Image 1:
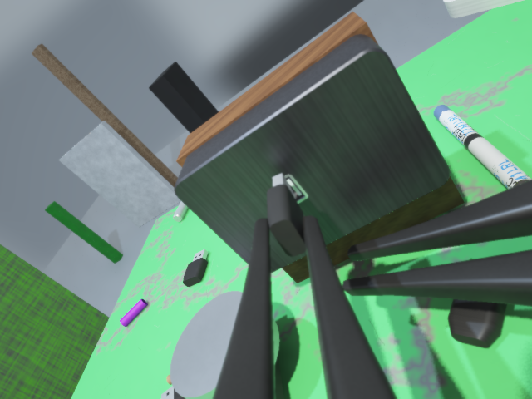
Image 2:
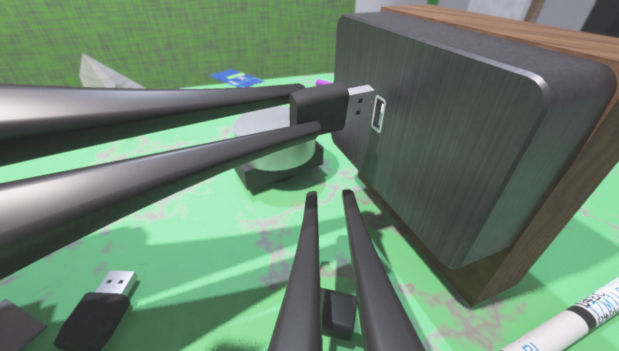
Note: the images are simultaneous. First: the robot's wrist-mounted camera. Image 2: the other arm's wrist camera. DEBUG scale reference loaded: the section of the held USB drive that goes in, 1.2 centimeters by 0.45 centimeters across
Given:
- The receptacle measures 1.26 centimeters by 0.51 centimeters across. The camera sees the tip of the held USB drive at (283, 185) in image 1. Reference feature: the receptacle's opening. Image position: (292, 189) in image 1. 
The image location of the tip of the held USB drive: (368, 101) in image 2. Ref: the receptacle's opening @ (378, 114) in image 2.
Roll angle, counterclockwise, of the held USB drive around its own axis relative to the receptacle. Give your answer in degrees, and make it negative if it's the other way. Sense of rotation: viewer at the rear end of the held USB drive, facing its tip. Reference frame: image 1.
-9
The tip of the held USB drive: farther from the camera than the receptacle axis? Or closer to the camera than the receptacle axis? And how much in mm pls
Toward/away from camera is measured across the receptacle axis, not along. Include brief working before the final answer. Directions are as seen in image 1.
Image 1: tip at (283, 185), receptacle at (292, 189)
Image 2: tip at (368, 101), receptacle at (378, 114)
Let g be the gap along the axis, d the offset away from image 1's camera, and s the offset to the right in image 1
s ≈ -3.5 mm
In image 1 it looks -1.7 mm out along the axis: 0.55 g + 0.84 d + 0.02 s = -1.7
In image 2 it looks 2.8 mm out along the axis: 0.84 g + 0.48 d - 0.26 s = 2.8
Solving: g = 5.4 mm, d = -5.5 mm
=> 5.5 mm closer
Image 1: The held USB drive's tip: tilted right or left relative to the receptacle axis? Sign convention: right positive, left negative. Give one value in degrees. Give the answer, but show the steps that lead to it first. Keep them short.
Tip at (283, 185)
30 mm back along its center line: (288, 235)
If it were straight, that would be at (285, 233)
The difference has a component of 2.5 px right
At about 2.98 px/mm, that's 2.5 / 2.98 = 0.8 mm
Its rear end leans asin(0.8 / 30) = 2° that way, so its tip points left
=> -2
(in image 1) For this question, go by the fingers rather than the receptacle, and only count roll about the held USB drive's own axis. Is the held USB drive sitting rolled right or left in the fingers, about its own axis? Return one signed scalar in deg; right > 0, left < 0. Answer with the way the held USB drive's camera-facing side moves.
-24
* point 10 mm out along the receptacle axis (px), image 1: (293, 203)
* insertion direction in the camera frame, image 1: [0.03, -0.57, 0.82]
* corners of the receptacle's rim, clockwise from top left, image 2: (377, 97), (384, 102), (379, 130), (372, 125)
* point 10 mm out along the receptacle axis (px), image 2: (357, 118)
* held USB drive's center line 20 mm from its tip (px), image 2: (322, 110)
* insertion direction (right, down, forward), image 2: [0.93, -0.22, 0.30]
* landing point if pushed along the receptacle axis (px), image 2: (380, 99)
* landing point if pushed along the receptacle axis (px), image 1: (283, 178)
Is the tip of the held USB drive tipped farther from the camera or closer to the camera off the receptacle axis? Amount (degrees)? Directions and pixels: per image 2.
0 degrees
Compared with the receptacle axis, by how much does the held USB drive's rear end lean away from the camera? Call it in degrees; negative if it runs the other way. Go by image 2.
0
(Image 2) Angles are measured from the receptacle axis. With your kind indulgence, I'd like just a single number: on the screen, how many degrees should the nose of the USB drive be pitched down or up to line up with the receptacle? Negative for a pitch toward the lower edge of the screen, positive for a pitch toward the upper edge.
-2°
